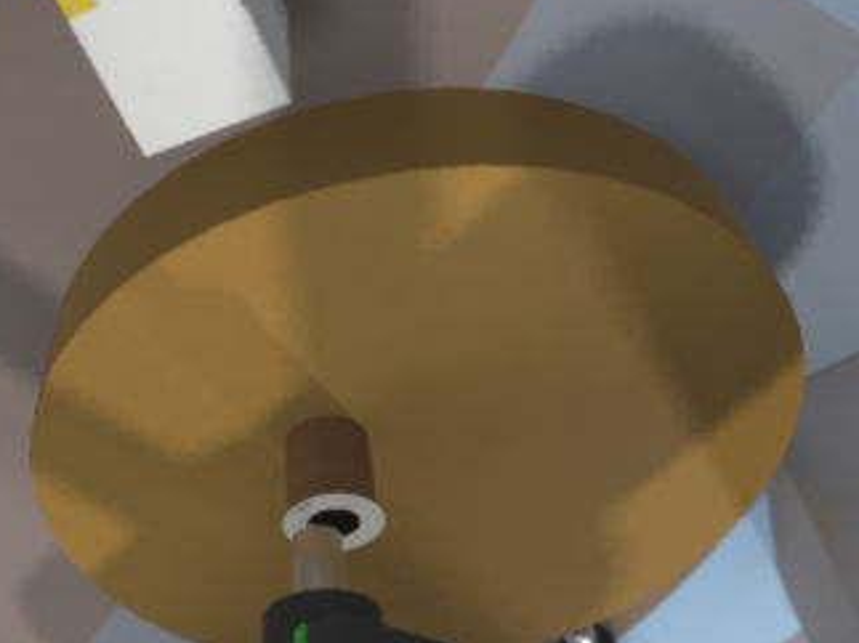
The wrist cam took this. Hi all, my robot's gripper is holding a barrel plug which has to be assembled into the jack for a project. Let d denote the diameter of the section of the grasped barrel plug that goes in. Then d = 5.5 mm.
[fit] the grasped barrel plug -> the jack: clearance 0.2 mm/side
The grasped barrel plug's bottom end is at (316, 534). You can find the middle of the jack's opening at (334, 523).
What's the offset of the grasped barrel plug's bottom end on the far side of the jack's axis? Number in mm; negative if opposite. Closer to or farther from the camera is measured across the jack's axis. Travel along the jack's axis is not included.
-1.1
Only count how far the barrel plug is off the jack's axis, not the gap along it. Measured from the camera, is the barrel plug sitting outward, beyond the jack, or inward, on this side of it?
Inward
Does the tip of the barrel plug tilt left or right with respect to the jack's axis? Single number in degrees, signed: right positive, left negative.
0
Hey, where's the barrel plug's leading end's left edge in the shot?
(299, 535)
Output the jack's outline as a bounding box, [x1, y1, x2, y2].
[307, 507, 360, 538]
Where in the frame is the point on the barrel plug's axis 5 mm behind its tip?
(319, 571)
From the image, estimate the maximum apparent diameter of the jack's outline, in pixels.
54
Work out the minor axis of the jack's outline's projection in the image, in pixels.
30
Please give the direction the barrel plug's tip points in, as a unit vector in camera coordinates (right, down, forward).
[-0.07, -0.48, 0.87]
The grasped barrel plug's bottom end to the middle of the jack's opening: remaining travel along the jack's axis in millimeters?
2.1 mm
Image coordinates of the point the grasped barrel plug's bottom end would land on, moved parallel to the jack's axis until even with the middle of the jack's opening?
(315, 519)
